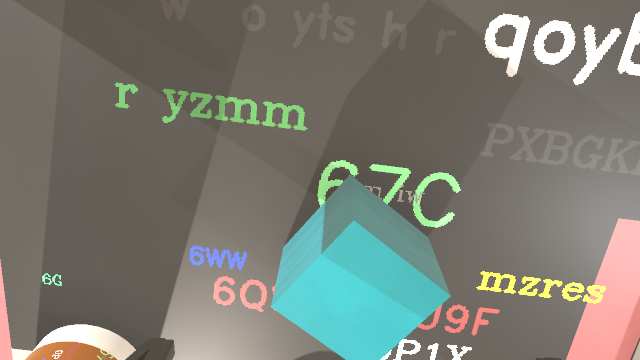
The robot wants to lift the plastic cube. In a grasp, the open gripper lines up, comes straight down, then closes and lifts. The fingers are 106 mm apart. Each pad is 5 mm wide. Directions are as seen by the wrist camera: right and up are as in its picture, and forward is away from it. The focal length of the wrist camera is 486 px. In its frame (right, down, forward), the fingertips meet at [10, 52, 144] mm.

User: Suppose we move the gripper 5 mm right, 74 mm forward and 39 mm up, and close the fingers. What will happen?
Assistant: It slips out as the fingers close.

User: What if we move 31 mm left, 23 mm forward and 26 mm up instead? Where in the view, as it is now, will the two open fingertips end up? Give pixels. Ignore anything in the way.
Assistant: [105, 248] and [413, 263]

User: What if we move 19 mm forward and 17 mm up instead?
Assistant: [192, 277] and [507, 292]

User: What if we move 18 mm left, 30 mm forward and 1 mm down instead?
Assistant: [148, 321] and [444, 335]

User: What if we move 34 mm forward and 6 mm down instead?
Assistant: [202, 331] and [492, 346]

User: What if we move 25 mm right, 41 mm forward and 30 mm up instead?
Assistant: [271, 232] and [551, 245]

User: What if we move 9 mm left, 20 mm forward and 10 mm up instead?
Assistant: [165, 297] and [480, 312]

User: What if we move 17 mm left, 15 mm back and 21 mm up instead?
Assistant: [94, 286] and [492, 305]
